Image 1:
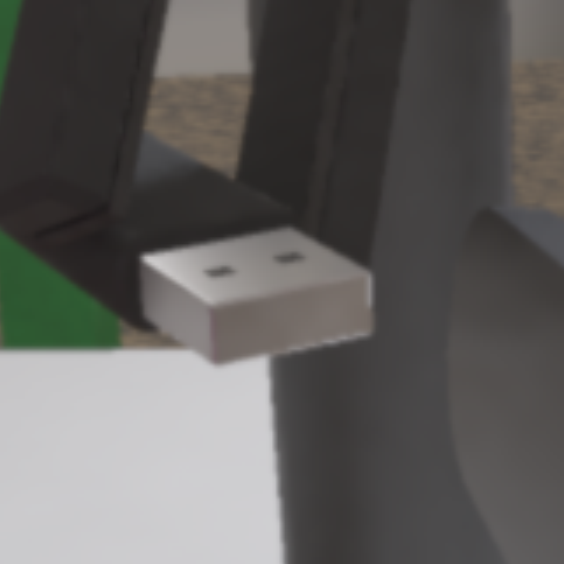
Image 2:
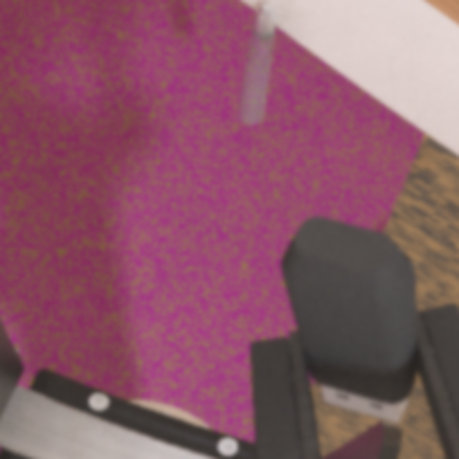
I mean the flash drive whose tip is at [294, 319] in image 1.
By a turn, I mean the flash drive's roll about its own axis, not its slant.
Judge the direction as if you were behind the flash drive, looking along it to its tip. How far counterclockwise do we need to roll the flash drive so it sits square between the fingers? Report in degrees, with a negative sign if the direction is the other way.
31
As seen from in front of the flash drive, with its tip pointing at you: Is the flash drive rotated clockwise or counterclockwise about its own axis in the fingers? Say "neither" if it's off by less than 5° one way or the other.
Counterclockwise
